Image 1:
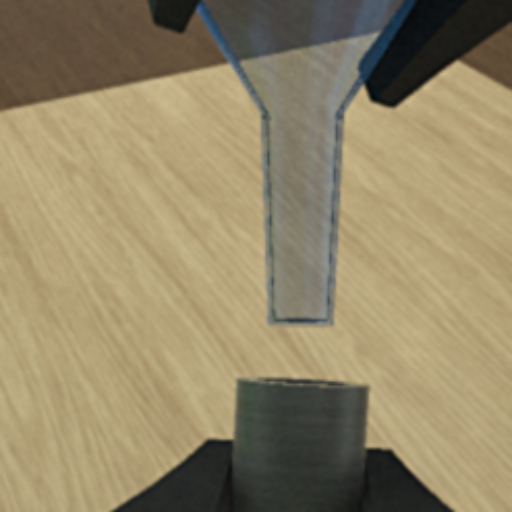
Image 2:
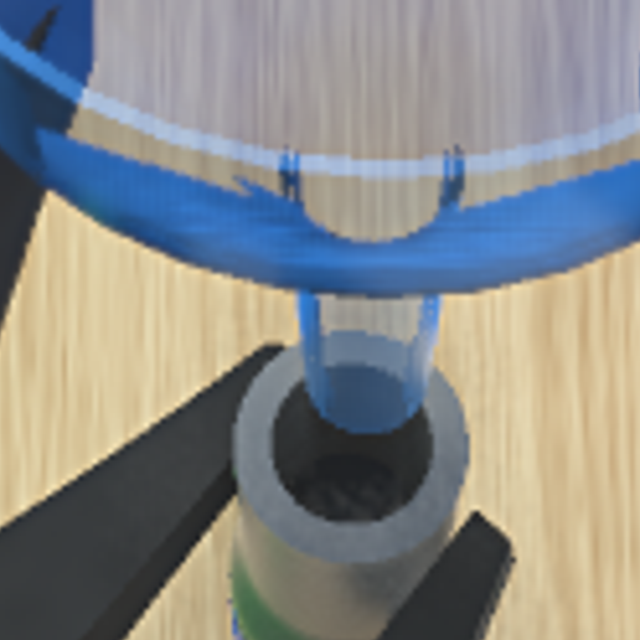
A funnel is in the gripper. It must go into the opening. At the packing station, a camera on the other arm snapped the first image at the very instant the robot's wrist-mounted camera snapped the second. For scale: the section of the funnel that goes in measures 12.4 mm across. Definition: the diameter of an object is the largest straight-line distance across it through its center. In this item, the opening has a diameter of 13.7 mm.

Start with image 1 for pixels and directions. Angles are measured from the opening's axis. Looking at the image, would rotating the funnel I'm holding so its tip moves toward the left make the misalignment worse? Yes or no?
No
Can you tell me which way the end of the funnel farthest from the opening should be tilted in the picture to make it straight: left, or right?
Right
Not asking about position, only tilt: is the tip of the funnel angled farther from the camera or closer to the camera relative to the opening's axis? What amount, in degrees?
1° closer
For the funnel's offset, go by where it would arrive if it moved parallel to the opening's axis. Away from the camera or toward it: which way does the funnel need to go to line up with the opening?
toward
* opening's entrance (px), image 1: [303, 381]
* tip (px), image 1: [300, 325]
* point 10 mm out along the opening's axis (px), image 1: [306, 313]
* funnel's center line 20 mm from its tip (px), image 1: [301, 190]
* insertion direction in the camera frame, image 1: [-0.05, 1.00, 0.08]
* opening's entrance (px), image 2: [351, 441]
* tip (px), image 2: [367, 375]
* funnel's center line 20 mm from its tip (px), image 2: [370, 253]
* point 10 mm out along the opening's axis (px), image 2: [354, 396]
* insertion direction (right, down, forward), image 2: [-0.02, 0.62, 0.79]
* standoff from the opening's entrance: 8.2 mm
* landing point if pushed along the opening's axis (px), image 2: [364, 413]
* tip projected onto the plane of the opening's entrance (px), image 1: [297, 380]
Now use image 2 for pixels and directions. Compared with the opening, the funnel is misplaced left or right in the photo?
Right
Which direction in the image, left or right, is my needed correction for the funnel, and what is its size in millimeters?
Left, 0.8 mm
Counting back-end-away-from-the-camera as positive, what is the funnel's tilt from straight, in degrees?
3 degrees
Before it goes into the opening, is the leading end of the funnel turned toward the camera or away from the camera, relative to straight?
toward
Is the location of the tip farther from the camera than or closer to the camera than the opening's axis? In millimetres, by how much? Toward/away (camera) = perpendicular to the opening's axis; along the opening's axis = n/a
2.5 mm farther
